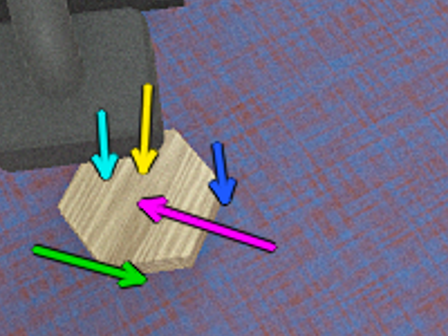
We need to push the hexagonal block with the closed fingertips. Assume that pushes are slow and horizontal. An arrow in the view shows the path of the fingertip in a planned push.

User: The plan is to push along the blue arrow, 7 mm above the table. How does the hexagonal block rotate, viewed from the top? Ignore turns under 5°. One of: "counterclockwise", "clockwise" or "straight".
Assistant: clockwise
